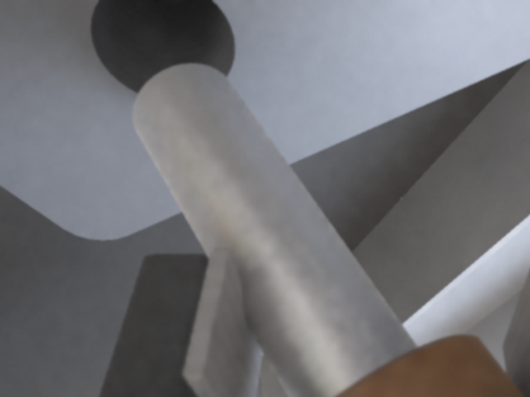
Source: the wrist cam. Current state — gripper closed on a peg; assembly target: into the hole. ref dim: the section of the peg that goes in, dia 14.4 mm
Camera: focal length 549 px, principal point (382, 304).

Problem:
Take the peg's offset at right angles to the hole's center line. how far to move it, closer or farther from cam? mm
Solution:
closer, 5 mm
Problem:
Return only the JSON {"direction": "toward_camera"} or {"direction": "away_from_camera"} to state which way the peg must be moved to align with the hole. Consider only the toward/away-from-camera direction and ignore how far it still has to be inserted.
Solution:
{"direction": "toward_camera"}
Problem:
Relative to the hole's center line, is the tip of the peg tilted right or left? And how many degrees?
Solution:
19° left
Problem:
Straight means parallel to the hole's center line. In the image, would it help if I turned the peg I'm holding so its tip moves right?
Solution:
Yes
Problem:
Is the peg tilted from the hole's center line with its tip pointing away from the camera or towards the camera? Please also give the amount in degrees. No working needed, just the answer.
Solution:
0°
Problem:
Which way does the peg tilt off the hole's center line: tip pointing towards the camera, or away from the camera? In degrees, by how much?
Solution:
0°
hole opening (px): (166, 44)
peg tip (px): (186, 111)
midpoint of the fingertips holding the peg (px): (382, 301)
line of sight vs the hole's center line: 32°
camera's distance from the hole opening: 8.8 cm
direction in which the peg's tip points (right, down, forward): [-0.53, -0.76, 0.37]
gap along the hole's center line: 8 mm
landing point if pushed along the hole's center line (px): (183, 76)
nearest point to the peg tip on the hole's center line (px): (168, 79)
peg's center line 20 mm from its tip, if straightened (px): (197, 221)
